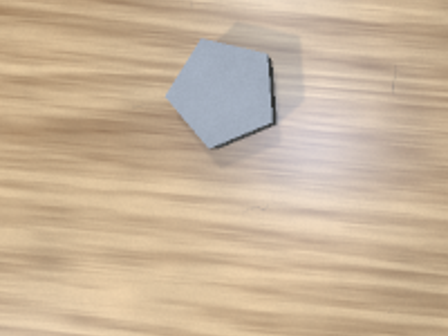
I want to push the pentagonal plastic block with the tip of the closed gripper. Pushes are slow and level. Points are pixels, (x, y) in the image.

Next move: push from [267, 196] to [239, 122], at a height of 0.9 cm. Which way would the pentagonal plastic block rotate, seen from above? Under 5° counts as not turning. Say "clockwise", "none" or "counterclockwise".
none
